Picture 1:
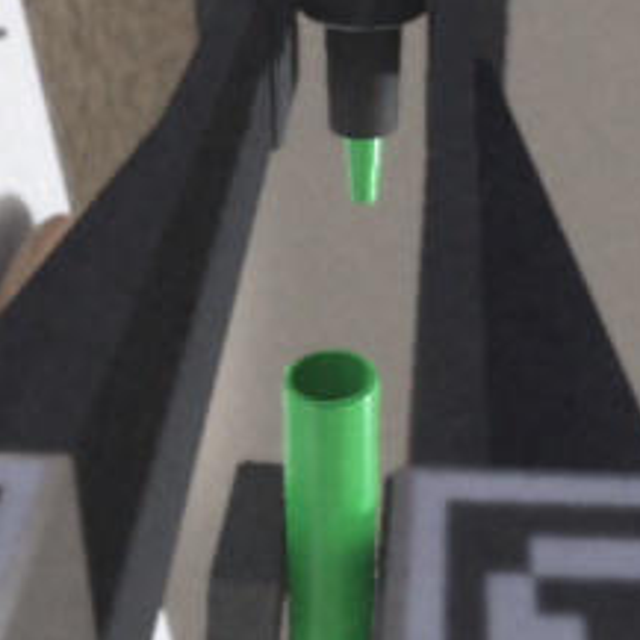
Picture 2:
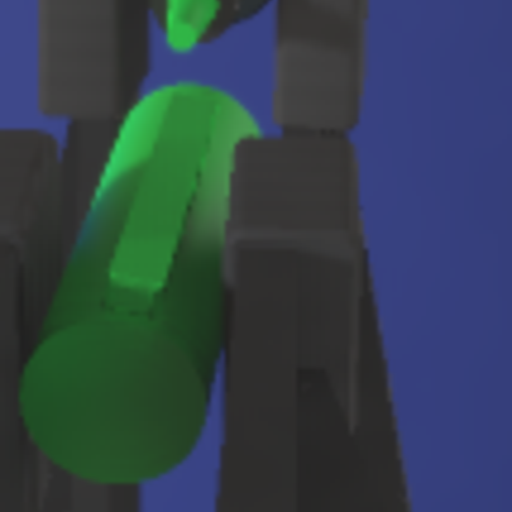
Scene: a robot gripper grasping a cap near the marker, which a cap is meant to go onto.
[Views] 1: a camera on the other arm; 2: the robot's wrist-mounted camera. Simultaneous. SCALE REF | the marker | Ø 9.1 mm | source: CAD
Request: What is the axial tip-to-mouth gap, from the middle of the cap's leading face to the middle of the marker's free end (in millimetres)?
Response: 24.0 mm
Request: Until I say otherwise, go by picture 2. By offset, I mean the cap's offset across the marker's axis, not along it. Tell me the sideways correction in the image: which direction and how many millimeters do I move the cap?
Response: Left, 4.0 mm
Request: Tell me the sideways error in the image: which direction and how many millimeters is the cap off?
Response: Right, 4.0 mm
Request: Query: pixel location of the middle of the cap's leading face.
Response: (191, 150)
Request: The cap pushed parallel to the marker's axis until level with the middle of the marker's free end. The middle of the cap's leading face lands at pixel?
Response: (223, 50)
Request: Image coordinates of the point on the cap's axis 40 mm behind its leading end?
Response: (115, 397)
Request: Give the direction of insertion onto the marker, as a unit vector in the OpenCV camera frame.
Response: [0.06, -0.39, 0.92]
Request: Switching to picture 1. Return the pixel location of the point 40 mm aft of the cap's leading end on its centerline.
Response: (331, 633)
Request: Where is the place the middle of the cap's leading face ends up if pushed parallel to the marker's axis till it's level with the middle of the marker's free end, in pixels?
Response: (329, 202)
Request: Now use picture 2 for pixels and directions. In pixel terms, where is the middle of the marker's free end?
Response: (181, 36)
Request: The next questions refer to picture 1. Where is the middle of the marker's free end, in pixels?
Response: (362, 198)
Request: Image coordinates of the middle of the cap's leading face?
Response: (330, 376)
